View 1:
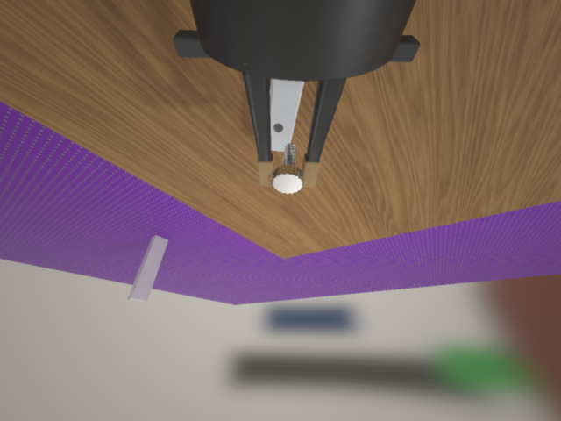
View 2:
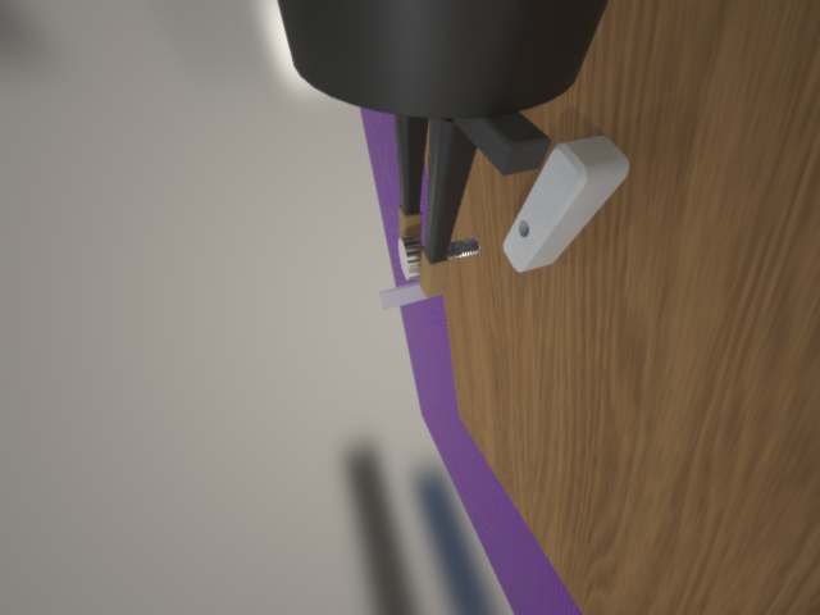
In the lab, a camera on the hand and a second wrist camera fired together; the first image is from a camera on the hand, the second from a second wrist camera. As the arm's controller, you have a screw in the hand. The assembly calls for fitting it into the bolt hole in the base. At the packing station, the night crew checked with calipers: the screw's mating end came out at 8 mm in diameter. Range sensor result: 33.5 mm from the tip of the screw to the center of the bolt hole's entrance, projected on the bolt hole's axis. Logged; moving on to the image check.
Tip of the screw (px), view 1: (290, 147)
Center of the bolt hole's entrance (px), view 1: (278, 128)
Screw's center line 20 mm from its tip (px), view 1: (288, 167)
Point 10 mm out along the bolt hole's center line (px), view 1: (277, 135)
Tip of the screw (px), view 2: (476, 245)
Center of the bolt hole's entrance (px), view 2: (523, 229)
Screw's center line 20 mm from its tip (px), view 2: (435, 253)
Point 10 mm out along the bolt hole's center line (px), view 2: (506, 233)
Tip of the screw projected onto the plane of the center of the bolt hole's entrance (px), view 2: (539, 229)
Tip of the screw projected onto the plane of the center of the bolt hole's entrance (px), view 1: (289, 120)

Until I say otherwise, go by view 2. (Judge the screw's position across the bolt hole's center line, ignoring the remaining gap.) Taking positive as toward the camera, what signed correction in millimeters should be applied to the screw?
-11.8 mm

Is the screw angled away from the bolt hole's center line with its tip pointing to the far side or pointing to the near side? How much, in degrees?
2° to the near side

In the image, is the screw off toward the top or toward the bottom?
Bottom

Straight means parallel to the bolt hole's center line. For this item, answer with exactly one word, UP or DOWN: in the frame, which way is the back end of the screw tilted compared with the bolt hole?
UP

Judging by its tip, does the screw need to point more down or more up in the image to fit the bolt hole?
up
